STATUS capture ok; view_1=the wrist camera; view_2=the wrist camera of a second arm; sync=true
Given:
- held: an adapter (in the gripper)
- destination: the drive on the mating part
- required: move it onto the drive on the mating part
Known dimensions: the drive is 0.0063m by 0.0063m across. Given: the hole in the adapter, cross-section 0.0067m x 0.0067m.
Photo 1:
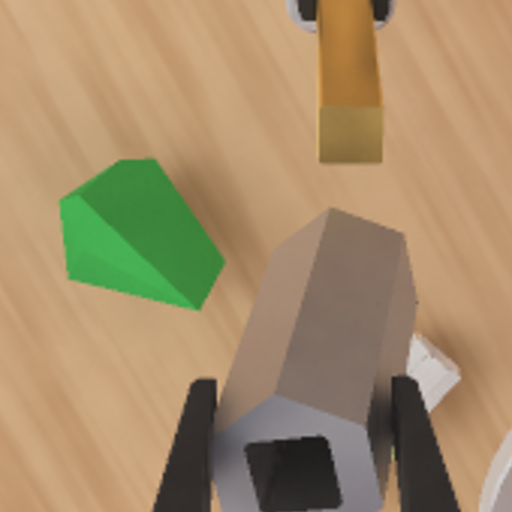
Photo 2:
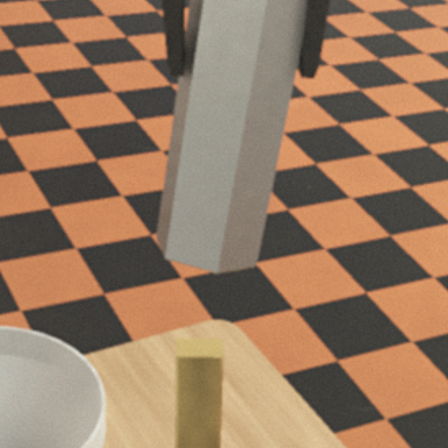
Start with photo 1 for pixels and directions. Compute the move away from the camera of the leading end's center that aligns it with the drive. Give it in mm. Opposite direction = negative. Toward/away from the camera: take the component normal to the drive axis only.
-10

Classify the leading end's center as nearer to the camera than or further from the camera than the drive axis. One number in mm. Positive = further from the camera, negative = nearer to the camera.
+10

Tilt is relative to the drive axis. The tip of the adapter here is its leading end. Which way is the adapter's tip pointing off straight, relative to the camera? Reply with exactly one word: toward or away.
away

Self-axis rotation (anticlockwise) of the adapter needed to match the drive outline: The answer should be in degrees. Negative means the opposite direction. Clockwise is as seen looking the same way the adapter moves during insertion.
-12.3

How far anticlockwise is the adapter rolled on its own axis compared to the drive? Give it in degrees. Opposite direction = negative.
+12.3

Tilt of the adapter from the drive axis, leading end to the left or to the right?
Right

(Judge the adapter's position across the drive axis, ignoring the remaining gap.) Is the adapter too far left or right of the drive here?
left

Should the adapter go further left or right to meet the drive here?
right
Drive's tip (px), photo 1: (351, 135)
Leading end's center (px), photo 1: (345, 274)
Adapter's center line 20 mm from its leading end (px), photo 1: (318, 380)
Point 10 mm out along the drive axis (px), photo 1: (354, 181)
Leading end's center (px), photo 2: (205, 253)
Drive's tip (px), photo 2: (199, 347)
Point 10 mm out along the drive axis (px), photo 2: (201, 275)
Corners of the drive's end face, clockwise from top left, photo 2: (176, 338), (222, 339), (223, 357), (175, 356)
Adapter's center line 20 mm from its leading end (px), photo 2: (231, 104)
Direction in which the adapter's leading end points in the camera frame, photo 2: [-0.16, 0.84, 0.52]
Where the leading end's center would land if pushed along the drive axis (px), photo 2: (203, 320)
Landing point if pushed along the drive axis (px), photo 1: (343, 226)
